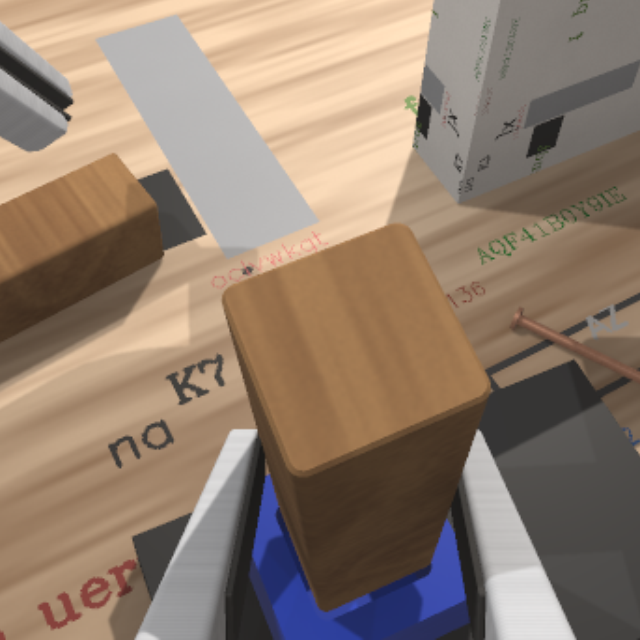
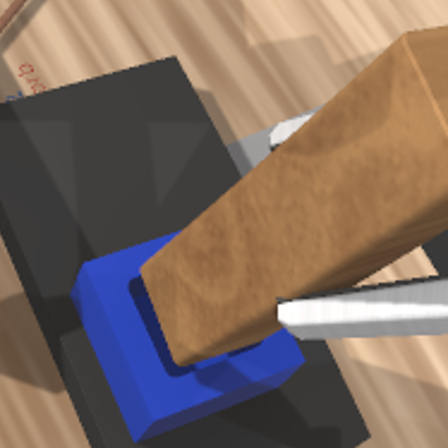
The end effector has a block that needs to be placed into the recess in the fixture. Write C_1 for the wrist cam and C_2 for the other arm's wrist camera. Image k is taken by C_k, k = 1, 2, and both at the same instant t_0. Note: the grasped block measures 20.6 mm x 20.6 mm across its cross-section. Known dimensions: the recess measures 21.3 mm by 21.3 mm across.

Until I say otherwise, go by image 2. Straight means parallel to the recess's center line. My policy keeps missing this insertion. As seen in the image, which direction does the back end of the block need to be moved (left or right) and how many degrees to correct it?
Left, 10 degrees
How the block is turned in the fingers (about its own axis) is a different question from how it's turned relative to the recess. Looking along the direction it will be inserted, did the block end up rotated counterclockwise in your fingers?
Yes
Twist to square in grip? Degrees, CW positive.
+23°
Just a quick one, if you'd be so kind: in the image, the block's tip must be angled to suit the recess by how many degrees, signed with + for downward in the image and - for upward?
+4°
